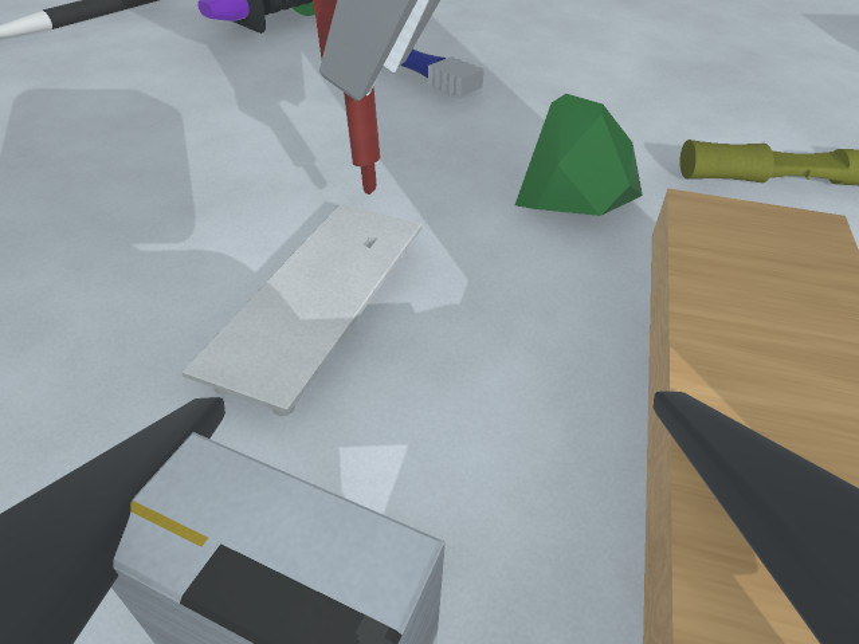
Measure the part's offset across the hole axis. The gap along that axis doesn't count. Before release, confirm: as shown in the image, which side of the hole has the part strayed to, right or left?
Right
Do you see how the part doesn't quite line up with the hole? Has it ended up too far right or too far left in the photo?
It's ended up too far right.
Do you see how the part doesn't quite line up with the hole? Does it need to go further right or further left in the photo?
It needs to go further left.
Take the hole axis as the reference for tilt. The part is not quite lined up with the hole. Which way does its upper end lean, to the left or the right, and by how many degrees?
To the left, 3°
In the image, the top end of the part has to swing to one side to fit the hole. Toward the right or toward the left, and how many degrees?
Toward the right, 3°
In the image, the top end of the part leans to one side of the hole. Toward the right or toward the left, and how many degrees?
Toward the left, 3°
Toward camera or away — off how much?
1.4 mm away from the camera.
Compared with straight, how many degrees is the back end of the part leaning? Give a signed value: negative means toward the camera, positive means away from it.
+10°
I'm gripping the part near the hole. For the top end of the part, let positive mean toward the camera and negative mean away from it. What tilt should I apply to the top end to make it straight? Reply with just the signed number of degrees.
10
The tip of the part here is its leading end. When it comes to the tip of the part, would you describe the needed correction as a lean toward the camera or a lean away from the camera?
Away
